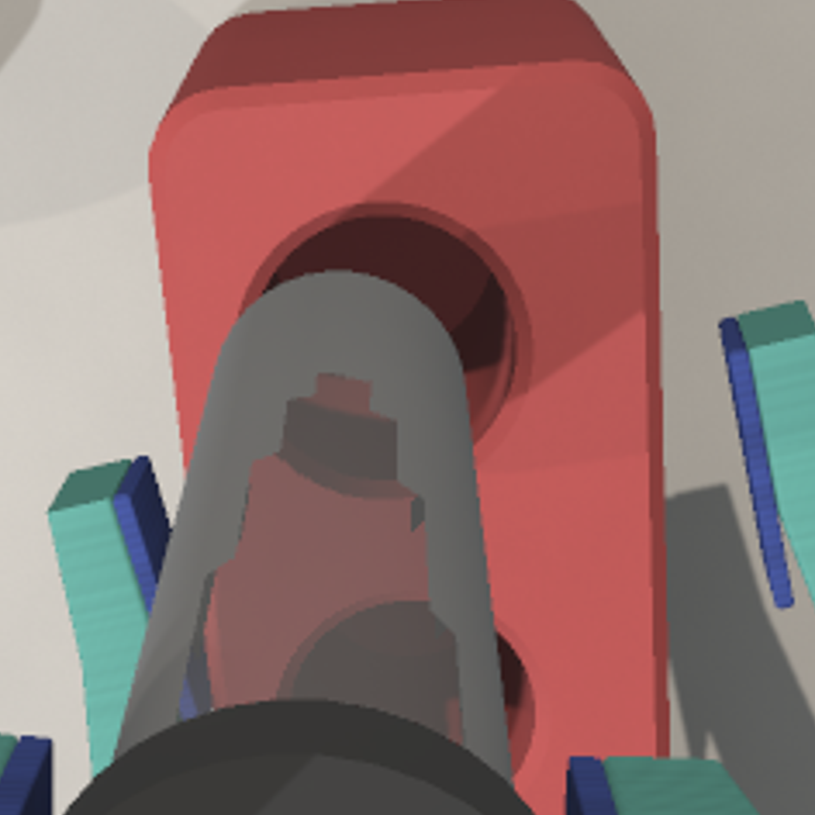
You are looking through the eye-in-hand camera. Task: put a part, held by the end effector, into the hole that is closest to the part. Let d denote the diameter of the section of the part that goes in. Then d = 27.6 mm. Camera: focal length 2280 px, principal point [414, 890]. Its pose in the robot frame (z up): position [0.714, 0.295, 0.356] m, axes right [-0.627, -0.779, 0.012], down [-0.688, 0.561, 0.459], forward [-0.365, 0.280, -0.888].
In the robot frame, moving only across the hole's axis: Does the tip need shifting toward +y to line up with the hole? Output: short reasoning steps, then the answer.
Move to the right ≈ 4.9 mm, along [-0.63, -0.78, 0.00]
Move toward the bottom of the picture ≈ -2.5 mm, along [-0.78, 0.63, 0.00]
y: 4.9 × -0.78 + -2.5 × 0.63 = -5.4 mm
=> no
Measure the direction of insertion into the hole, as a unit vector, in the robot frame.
[0.00, 0.00, -1.00]
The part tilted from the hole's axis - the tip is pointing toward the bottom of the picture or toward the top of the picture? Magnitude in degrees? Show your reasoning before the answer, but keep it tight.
Tip at [339, 397]
50 mm back along its center line: [329, 546]
If it were straight, that would be at [329, 547]
The difference has a component of 1.0 px toward the top of the picture
At about 10.72 px/mm, that's 1.0 / 10.72 = 0.1 mm
Its back end leans asin(0.1 / 50) = 0° that way
=> 0°
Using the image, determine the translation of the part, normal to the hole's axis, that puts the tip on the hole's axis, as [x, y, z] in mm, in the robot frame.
[-1.1, -5.4, 0.0]
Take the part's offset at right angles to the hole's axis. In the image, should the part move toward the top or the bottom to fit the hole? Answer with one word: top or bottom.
top
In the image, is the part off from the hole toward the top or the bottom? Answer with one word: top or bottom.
bottom
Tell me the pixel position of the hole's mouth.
[383, 355]
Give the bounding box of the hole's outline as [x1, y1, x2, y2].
[250, 218, 516, 484]
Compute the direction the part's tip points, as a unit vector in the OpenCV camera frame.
[-0.01, -0.46, 0.89]
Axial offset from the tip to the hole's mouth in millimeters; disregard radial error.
Unclear when looking along the axis: probably 0 to 20 mm. A side view would help.
